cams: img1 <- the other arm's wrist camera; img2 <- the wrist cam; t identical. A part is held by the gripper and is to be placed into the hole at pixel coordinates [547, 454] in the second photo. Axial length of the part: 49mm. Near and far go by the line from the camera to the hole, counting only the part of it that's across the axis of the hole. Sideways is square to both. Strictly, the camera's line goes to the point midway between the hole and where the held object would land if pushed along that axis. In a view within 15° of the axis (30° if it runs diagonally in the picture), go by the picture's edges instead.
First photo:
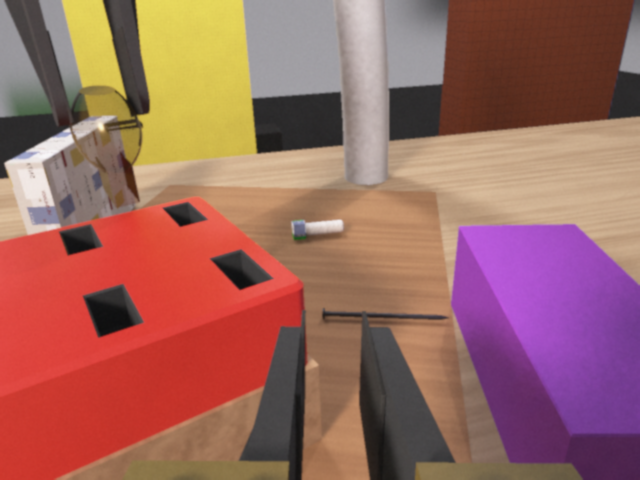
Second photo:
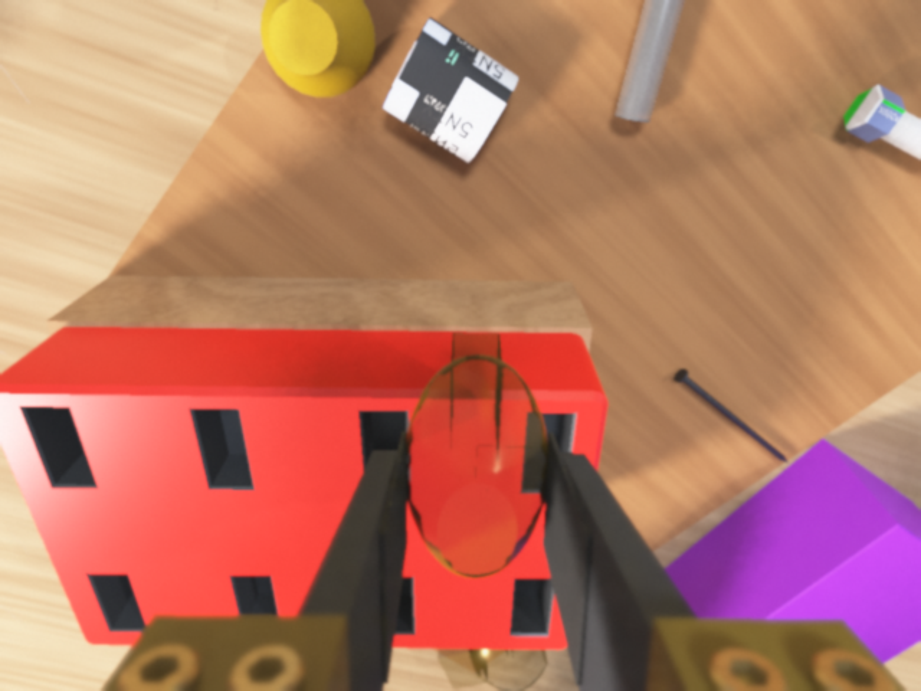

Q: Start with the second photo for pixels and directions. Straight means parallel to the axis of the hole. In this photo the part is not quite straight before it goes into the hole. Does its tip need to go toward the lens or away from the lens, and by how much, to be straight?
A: Away from the lens, 2°
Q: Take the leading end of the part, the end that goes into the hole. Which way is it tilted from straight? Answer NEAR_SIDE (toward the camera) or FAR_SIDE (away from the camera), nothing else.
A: NEAR_SIDE
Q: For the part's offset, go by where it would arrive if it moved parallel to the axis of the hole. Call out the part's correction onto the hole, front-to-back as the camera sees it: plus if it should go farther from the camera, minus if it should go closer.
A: +30 mm
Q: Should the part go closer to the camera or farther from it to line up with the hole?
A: Farther
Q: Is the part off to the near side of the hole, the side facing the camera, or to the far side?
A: near
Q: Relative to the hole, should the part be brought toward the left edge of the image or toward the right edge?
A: It should be brought toward the right edge.
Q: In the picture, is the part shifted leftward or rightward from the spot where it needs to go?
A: It's shifted leftward.
